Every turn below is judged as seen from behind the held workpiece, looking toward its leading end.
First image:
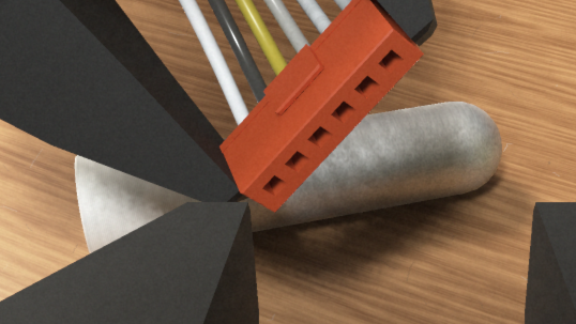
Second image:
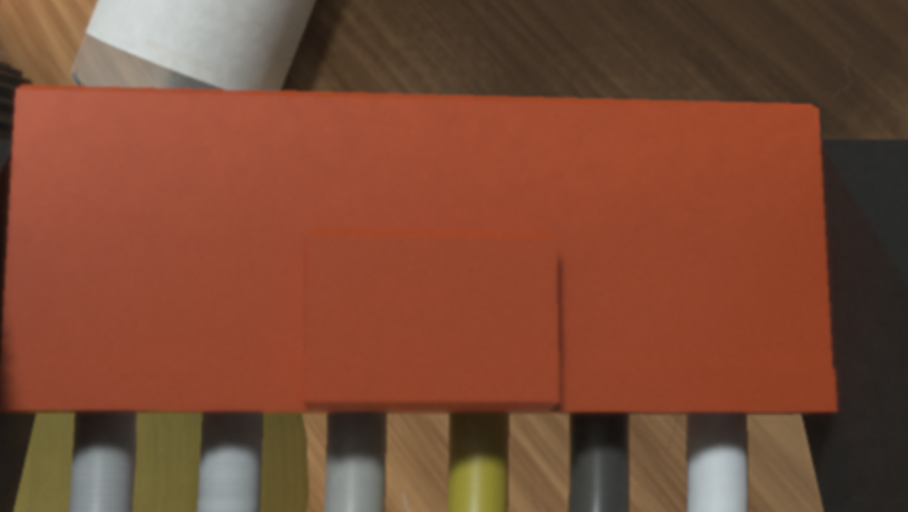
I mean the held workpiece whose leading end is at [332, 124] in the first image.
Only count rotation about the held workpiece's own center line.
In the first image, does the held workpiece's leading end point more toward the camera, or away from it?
Toward

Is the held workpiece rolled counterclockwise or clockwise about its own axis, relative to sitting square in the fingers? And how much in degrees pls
Clockwise, 7°

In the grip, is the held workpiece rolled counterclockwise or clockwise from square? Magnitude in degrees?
Clockwise, 7°
